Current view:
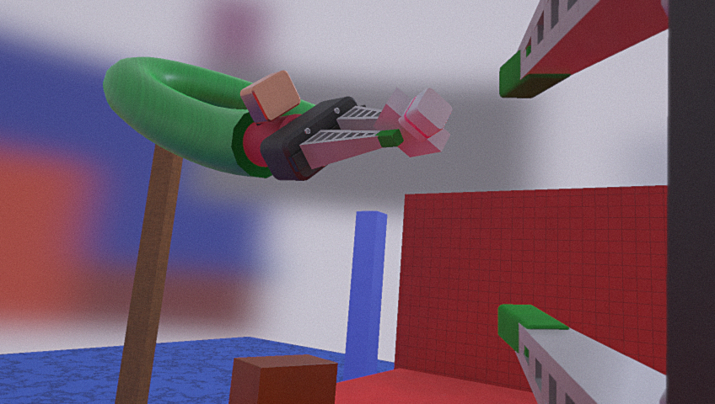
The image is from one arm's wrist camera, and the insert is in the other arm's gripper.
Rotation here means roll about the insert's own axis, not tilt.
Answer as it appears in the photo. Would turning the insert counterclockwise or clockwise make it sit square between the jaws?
clockwise

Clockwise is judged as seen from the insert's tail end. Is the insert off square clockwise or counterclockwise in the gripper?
clockwise

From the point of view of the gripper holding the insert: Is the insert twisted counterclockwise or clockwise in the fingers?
clockwise

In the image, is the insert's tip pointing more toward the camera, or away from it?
toward
